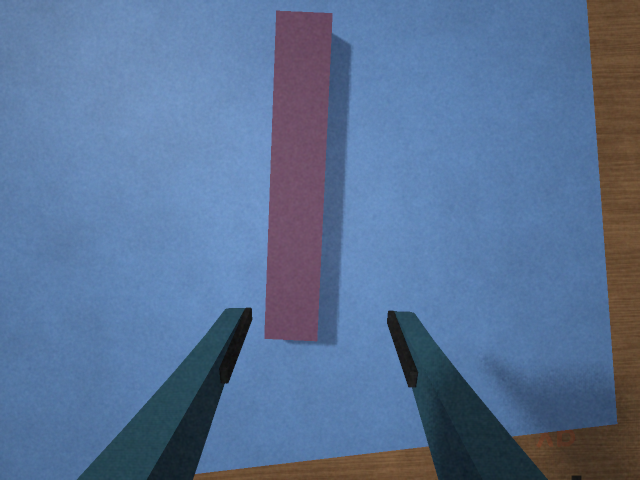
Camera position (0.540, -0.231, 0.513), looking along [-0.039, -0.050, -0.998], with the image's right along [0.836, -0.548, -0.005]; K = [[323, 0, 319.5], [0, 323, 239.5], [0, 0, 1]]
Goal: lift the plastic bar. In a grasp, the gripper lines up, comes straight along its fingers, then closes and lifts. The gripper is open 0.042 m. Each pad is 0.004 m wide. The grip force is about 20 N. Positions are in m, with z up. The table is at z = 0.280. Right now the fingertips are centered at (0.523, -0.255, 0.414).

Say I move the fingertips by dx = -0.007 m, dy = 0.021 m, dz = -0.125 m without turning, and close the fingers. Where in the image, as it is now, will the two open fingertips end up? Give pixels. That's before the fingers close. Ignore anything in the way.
(265, 241) and (325, 243)

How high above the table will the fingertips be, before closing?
0.009 m

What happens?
It's held firmly, and lifts cleanly.
